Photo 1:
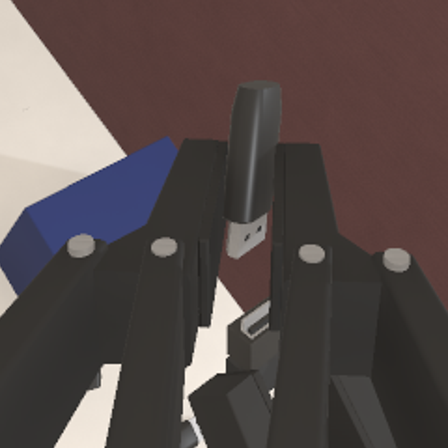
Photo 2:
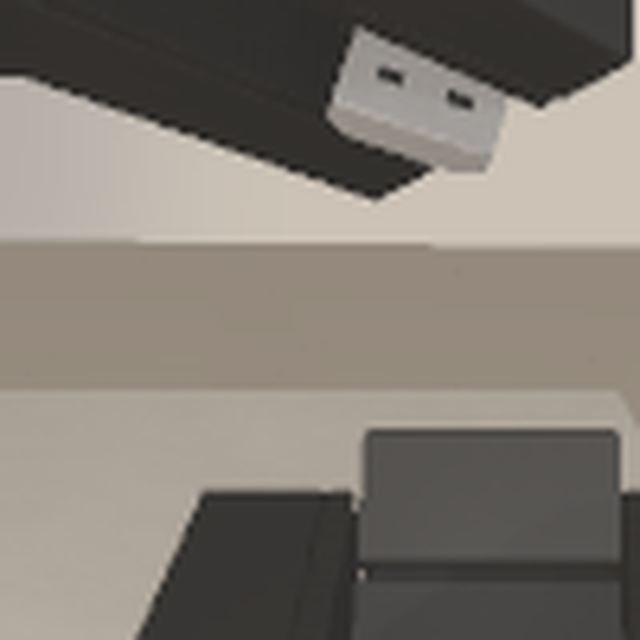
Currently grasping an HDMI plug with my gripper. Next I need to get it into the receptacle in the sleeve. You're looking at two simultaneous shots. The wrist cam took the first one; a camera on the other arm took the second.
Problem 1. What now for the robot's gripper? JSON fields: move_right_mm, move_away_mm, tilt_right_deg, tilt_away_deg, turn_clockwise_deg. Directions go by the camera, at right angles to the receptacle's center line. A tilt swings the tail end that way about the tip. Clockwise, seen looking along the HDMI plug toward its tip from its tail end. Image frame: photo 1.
{"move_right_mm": 5.7, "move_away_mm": 5.3, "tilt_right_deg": -4, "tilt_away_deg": -13, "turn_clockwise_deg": 16}
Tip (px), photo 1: [243, 246]
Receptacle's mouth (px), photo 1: [264, 316]
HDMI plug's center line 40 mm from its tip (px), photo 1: [259, 90]
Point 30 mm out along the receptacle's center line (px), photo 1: [266, 224]
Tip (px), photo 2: [406, 142]
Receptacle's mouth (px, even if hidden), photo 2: [494, 451]
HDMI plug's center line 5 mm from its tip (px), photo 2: [421, 95]
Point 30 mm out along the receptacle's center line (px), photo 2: [500, 110]
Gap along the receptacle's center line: 27.1 mm
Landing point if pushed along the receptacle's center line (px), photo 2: [392, 452]
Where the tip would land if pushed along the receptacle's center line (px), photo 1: [242, 330]
